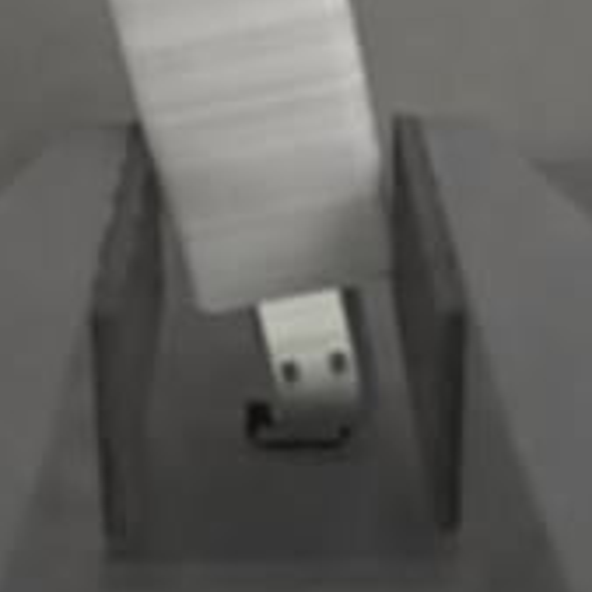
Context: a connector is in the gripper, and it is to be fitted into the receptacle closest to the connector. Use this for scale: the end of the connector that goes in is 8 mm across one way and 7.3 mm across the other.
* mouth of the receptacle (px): (298, 424)
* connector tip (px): (327, 406)
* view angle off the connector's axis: 58°
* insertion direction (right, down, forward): [0.02, 0.92, 0.38]
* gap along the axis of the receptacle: 3 mm
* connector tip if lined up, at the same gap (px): (298, 386)
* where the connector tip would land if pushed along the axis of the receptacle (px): (327, 445)
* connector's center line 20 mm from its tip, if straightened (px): (326, 151)
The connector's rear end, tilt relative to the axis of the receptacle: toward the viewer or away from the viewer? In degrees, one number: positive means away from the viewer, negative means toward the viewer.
-4
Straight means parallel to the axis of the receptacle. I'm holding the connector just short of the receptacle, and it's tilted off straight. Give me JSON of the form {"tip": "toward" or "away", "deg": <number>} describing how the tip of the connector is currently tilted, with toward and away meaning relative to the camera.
{"tip": "away", "deg": 4}
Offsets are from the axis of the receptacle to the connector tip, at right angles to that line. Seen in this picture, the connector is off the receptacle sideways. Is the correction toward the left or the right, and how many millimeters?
Toward the left, 2 mm
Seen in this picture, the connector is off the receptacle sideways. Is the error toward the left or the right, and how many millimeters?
Toward the right, 2 mm
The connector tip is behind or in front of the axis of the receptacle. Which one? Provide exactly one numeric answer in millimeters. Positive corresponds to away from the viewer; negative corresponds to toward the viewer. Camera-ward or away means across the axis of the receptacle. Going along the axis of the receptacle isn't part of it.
-3
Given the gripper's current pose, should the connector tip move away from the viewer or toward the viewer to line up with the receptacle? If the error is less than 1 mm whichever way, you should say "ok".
away
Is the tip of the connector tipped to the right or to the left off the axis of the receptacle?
right
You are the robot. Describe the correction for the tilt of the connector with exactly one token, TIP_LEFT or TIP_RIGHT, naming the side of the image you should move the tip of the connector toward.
TIP_LEFT
